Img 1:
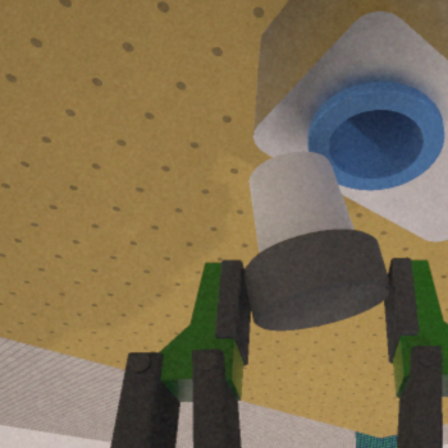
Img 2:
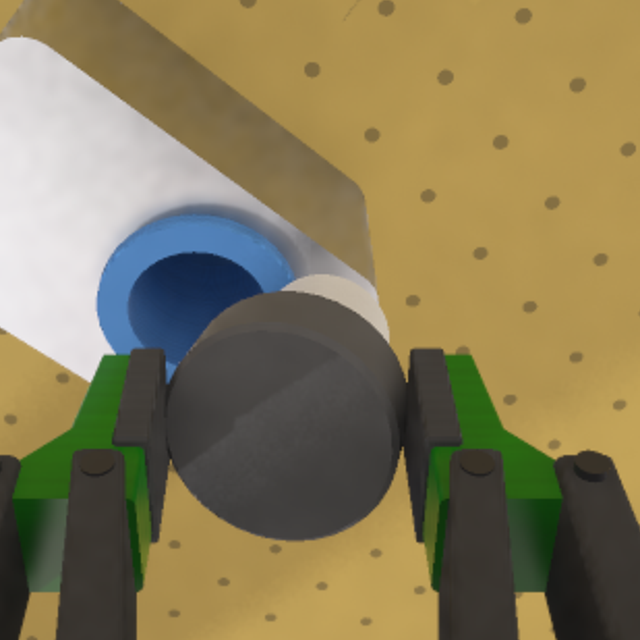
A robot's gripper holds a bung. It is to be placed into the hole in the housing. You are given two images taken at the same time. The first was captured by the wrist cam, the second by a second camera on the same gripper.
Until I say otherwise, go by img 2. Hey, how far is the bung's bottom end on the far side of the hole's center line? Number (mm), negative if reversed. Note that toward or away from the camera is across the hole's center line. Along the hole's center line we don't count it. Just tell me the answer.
-2.5

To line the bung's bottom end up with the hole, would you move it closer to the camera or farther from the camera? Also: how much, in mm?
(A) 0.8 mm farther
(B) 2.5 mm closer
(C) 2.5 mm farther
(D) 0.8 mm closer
C

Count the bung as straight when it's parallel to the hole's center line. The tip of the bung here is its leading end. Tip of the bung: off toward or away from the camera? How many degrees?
Away, 11°

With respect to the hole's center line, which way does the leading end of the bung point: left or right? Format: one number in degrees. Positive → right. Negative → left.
+13

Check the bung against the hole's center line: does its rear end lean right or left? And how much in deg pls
Left, 13°

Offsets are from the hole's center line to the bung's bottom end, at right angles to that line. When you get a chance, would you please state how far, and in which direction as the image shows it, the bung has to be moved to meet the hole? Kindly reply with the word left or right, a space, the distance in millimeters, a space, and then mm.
left 24.7 mm

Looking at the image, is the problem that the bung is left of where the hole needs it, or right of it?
It's right of it.
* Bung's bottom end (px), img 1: (290, 175)
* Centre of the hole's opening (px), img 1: (375, 147)
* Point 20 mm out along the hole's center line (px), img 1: (380, 201)
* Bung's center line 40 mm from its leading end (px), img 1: (323, 307)
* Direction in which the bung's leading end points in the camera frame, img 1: [-0.24, -0.93, 0.27]
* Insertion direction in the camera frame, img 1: [-0.02, -0.88, 0.47]
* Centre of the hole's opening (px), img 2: (197, 312)
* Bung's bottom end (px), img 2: (326, 334)
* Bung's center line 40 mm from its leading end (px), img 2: (277, 436)
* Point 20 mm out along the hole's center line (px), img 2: (189, 375)
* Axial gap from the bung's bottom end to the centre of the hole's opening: 9.4 mm
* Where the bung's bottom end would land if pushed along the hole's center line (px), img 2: (324, 306)
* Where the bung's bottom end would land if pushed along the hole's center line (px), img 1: (291, 151)

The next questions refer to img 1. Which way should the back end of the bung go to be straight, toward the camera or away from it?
Toward the camera, by 12°.
